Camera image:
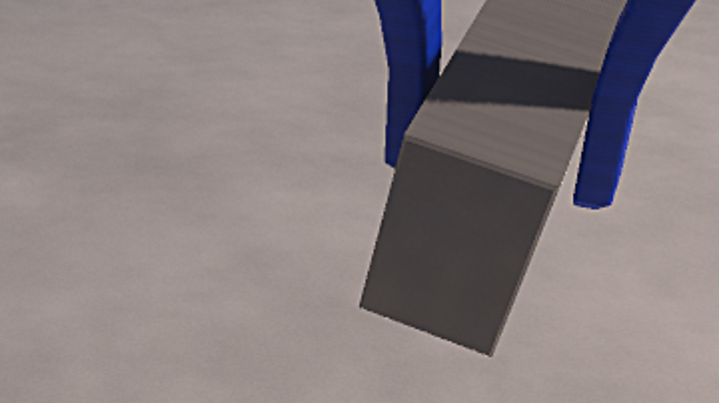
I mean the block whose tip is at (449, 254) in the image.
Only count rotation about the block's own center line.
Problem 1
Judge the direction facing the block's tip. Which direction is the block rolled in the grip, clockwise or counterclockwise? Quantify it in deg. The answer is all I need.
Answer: Clockwise, 9°
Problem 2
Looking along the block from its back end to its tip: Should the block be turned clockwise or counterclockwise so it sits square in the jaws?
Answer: Clockwise
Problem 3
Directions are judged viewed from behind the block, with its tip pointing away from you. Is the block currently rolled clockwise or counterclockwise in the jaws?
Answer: Counterclockwise
